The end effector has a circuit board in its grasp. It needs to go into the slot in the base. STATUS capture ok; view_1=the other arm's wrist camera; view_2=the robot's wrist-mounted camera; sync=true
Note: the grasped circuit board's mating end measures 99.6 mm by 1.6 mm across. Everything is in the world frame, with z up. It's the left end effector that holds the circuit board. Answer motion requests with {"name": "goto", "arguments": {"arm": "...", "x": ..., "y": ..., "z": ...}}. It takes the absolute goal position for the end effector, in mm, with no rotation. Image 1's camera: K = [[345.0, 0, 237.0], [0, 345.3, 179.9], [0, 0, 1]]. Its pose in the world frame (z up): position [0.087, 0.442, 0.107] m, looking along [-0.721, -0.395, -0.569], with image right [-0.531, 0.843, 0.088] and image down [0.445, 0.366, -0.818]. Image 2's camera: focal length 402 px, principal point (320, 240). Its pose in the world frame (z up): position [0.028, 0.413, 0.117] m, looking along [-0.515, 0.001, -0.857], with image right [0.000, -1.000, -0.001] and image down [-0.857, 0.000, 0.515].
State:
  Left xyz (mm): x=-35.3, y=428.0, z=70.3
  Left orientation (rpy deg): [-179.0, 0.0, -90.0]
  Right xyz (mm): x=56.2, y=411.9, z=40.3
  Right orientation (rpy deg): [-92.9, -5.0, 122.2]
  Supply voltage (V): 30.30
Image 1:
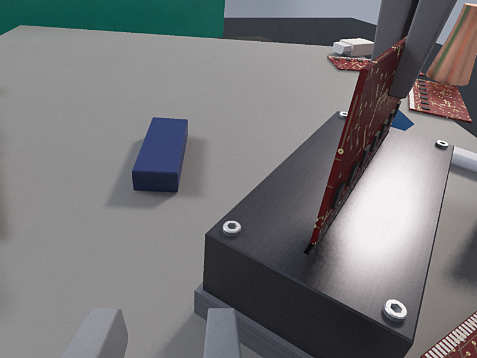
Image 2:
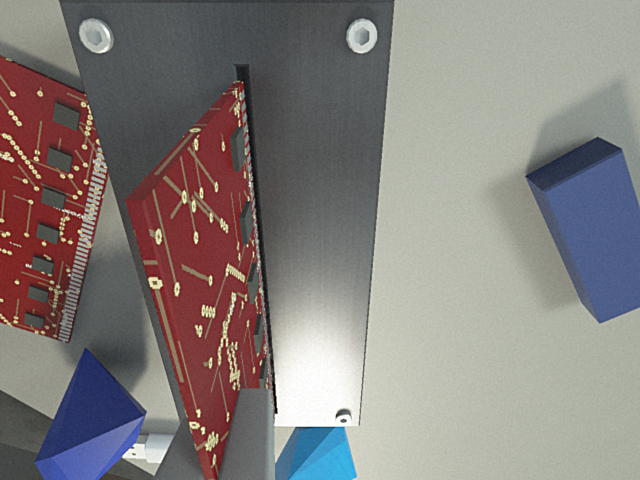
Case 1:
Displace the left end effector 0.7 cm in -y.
{"name": "goto", "arguments": {"arm": "left", "x": -35.3, "y": 421.0, "z": 70.3}}
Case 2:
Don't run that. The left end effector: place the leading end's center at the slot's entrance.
{"name": "goto", "arguments": {"arm": "left", "x": -33.3, "y": 427.7, "z": 69.3}}
